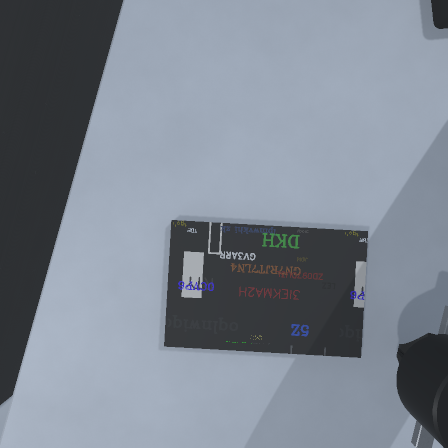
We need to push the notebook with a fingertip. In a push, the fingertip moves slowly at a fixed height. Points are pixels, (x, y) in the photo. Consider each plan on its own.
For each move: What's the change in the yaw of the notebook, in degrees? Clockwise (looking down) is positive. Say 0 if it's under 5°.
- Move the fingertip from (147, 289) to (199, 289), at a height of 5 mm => 0
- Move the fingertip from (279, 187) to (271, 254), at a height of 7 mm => 0
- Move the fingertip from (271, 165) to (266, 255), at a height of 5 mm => 0
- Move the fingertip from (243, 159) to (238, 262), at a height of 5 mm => -14
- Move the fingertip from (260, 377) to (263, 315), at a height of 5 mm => 0
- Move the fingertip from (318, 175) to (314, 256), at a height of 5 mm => 14
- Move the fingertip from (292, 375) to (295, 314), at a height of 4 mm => -15
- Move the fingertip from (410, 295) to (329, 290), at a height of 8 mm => 0
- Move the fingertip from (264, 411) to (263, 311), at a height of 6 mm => 0
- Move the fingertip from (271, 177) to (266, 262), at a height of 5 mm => 0
